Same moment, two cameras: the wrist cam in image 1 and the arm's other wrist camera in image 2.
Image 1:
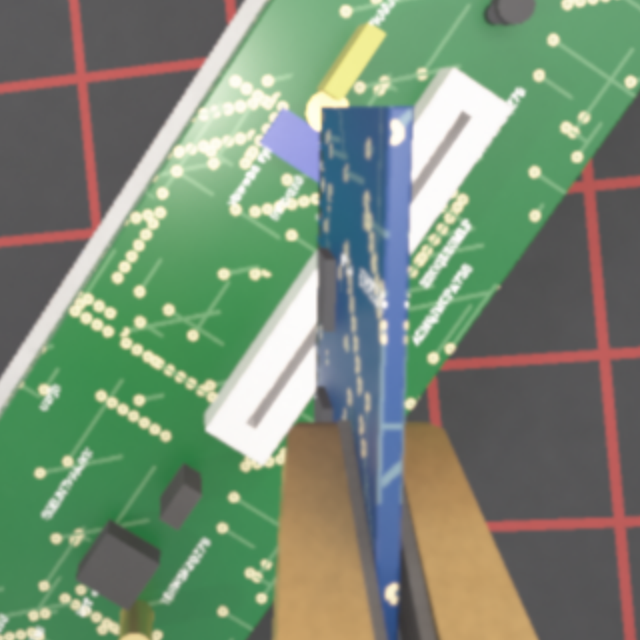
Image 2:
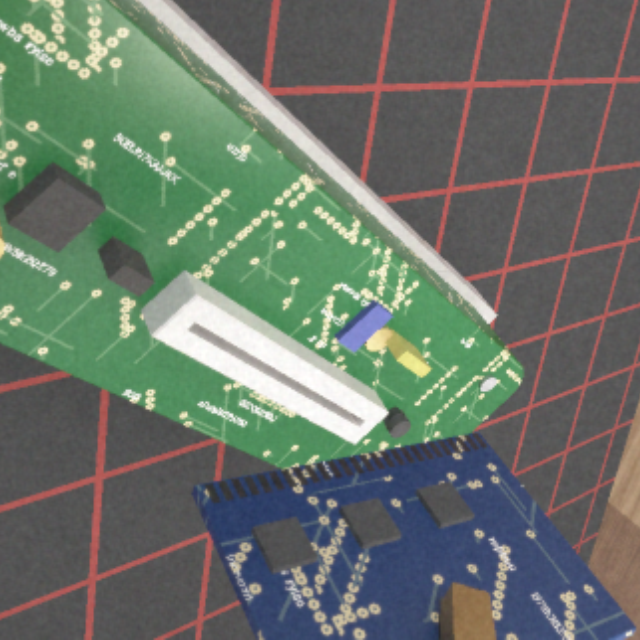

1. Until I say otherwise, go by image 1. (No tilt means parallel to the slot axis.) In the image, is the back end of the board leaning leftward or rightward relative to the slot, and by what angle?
Leftward, 3°
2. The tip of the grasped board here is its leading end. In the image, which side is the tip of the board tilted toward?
Right
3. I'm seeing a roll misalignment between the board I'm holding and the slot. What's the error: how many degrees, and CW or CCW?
33° CCW
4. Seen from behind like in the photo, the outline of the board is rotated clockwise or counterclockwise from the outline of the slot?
counterclockwise
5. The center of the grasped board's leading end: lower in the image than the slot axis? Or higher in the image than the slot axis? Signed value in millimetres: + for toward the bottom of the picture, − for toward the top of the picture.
3
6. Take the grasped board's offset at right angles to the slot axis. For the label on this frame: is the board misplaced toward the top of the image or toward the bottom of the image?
Bottom
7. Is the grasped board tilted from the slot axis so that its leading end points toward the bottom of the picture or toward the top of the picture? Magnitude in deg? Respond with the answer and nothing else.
1 deg down
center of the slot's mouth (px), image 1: (356, 273)
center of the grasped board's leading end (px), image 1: (322, 347)
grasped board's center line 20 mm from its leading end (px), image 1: (346, 405)
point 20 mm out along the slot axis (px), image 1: (388, 308)
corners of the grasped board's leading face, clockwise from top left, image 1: (319, 112), (334, 112), (324, 568), (310, 568)
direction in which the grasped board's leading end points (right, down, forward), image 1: [0.05, -0.12, 0.99]
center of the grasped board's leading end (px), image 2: (351, 458)
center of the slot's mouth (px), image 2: (286, 380)
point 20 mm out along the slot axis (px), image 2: (329, 460)
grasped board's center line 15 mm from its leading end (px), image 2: (397, 530)
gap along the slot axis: 28 mm
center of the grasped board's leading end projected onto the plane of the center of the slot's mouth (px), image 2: (288, 344)
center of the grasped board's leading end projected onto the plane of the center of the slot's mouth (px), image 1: (291, 291)
